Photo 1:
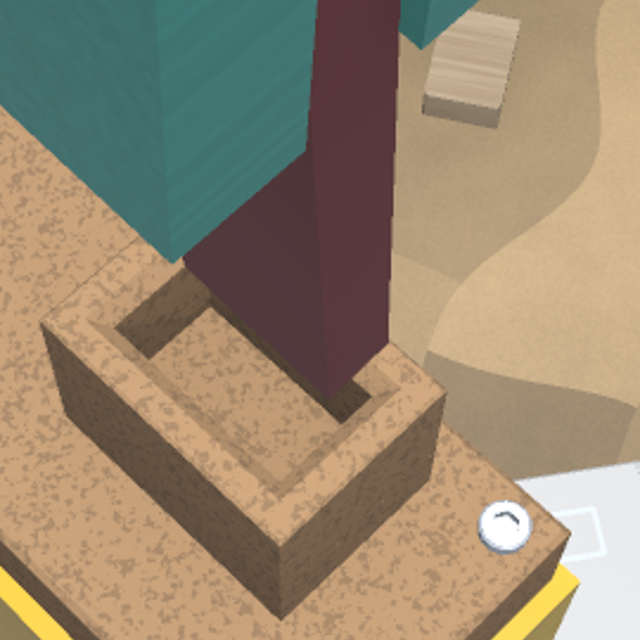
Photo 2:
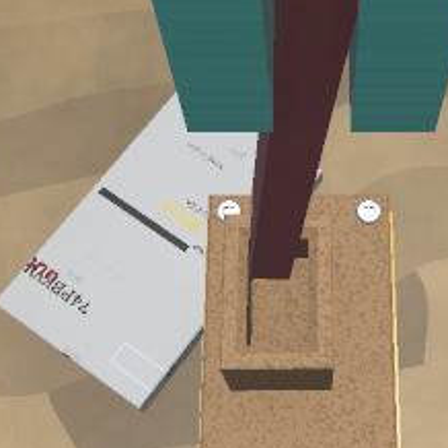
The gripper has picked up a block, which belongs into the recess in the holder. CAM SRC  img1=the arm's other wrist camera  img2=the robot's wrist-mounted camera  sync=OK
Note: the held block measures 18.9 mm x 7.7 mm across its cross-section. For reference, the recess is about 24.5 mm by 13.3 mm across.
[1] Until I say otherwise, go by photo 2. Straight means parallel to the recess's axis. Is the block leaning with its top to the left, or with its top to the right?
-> Top to the right
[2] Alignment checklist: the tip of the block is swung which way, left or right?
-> left
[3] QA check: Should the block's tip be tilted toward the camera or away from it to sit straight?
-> The tip should be tilted 3° away from the camera.
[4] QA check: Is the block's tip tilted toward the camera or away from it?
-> The tip is tilted 3° toward the camera.
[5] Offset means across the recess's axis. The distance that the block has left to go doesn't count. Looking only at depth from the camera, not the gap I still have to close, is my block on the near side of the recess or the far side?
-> It's on the far side.
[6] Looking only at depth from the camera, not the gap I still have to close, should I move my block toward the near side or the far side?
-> Toward the near side.
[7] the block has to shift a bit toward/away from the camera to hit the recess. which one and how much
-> toward, 5.7 mm
